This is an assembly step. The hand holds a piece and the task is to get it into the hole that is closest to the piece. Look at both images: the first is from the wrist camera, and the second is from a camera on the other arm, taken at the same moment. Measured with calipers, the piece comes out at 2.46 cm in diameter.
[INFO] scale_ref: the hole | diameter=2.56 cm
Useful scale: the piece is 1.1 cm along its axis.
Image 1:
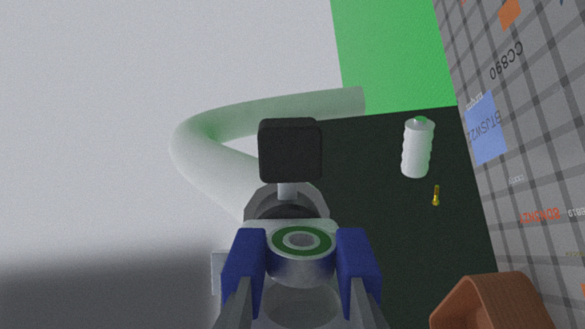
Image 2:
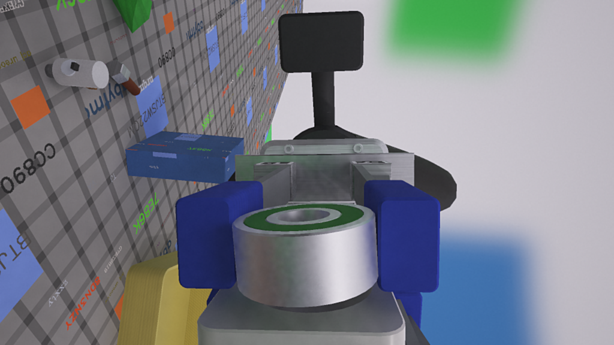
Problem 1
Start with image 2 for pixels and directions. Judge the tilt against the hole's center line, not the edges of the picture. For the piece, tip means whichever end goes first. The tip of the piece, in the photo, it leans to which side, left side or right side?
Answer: right
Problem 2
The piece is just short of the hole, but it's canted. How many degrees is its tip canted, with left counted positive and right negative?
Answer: -3.1°
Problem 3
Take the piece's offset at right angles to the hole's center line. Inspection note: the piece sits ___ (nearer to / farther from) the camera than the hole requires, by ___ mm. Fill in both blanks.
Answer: Nearer to, 10.4 mm
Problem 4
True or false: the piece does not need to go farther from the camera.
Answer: False
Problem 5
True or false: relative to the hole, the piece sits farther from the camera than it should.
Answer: False
